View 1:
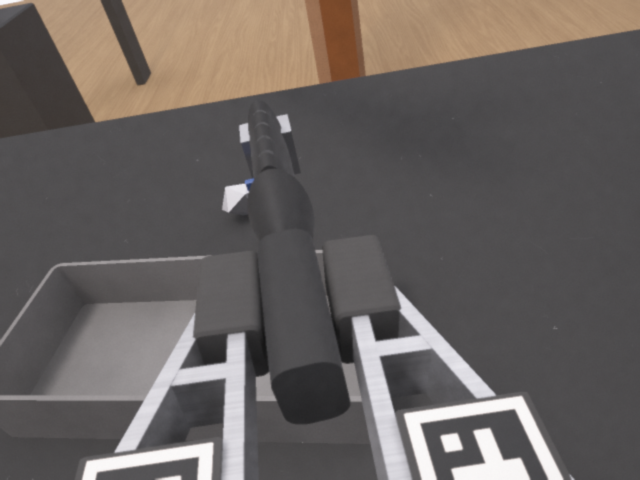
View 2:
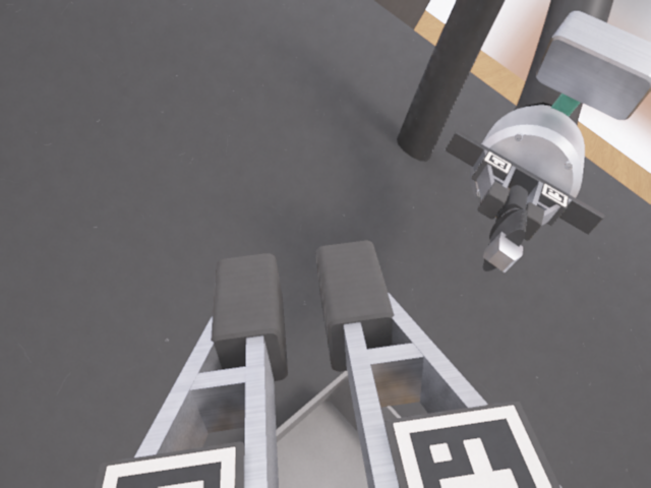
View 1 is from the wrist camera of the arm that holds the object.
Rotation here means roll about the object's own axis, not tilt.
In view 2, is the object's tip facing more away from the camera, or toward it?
Toward

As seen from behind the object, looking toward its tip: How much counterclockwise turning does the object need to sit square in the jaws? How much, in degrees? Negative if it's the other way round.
-6

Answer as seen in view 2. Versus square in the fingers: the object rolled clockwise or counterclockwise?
Clockwise

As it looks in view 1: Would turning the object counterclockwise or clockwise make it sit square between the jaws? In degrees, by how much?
6° clockwise

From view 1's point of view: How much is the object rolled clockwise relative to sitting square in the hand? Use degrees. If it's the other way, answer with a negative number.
-6
